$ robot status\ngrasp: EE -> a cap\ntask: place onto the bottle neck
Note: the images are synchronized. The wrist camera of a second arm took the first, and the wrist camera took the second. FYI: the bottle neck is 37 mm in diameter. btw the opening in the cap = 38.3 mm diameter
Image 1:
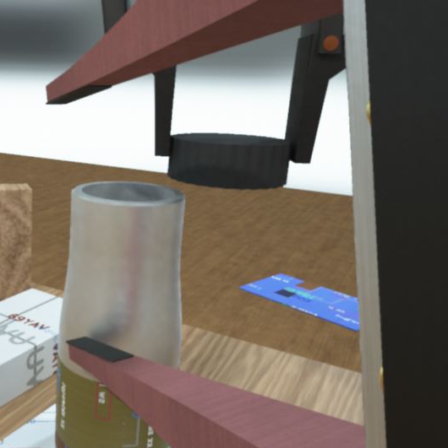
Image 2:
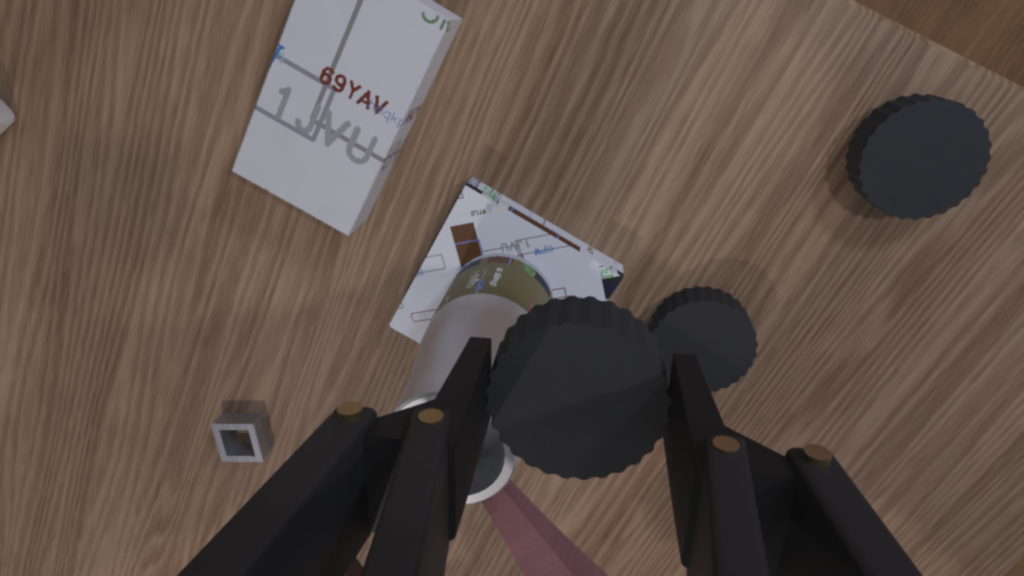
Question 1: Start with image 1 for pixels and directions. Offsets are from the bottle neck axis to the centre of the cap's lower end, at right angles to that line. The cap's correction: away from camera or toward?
Toward the camera.

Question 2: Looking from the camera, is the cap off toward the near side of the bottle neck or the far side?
Far side
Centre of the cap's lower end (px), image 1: (225, 178)
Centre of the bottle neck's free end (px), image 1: (128, 191)
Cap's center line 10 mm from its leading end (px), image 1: (228, 151)
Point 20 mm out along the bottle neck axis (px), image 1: (131, 129)
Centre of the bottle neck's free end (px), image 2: (449, 451)
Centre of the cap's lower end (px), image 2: (579, 372)
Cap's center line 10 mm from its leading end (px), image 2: (577, 394)
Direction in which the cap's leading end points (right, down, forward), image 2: [0.13, -0.39, 0.91]
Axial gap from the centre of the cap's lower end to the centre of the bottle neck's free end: 1.3 mm
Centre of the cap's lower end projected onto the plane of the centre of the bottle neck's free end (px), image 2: (579, 370)
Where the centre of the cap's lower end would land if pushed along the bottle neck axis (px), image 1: (224, 181)
